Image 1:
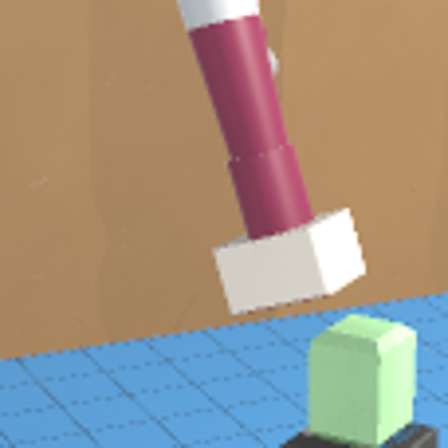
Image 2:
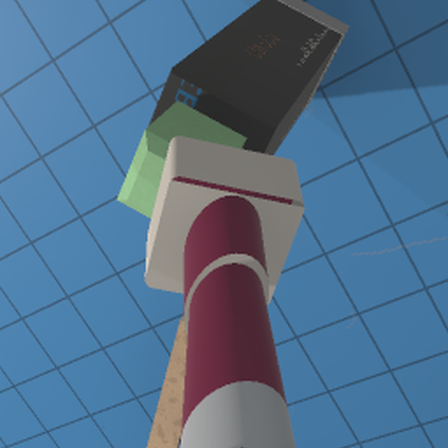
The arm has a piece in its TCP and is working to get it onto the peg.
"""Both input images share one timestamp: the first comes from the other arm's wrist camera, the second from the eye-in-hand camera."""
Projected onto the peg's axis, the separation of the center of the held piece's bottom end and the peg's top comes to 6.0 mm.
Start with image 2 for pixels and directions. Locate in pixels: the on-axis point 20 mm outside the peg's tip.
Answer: (116, 242)
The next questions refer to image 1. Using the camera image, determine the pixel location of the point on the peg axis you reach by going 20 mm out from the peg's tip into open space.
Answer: (367, 214)
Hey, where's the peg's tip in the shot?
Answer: (363, 326)
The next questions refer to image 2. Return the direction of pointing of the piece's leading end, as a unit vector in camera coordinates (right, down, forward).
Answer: [-0.01, -0.64, 0.77]
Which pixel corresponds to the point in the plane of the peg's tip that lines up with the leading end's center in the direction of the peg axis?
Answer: (230, 187)
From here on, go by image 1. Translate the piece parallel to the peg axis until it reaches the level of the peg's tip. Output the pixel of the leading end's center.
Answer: (299, 326)
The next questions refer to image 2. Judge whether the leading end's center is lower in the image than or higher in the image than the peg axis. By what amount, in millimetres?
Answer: higher, 1.7 mm
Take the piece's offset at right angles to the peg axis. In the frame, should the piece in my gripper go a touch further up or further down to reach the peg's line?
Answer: down
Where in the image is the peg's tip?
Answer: (163, 190)
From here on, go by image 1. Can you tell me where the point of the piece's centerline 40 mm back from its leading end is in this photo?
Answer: (234, 62)
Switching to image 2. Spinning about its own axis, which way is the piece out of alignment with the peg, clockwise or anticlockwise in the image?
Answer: It's out anticlockwise.
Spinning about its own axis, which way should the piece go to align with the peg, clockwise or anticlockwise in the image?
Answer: It should go clockwise.
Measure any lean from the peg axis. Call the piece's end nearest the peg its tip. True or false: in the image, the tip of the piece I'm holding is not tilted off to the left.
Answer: False
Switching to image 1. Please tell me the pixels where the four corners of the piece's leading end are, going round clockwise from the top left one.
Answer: (229, 317), (272, 291), (368, 271), (329, 295)
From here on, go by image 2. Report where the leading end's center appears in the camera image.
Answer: (219, 201)
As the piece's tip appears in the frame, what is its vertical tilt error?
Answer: Tip tilted up
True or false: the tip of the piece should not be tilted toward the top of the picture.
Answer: True
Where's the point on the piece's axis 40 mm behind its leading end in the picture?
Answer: (231, 392)
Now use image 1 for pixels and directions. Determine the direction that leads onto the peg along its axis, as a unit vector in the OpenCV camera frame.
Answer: [-0.06, 0.94, 0.32]
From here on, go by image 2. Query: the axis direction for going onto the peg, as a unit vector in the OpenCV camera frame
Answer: [0.29, -0.48, 0.82]
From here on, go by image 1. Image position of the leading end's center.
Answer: (300, 293)
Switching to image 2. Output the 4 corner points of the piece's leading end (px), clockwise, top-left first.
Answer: (172, 133), (298, 160), (261, 263), (145, 240)
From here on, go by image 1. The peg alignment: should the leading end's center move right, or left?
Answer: right
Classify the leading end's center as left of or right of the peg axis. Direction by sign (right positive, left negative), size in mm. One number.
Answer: -10.9
